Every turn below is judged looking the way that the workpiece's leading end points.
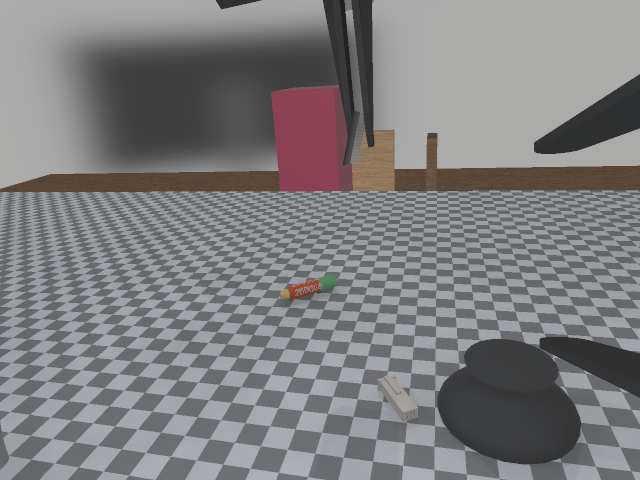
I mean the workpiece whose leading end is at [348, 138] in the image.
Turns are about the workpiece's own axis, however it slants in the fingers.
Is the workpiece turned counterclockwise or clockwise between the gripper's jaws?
counterclockwise
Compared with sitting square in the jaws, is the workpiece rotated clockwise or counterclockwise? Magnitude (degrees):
counterclockwise, 20°
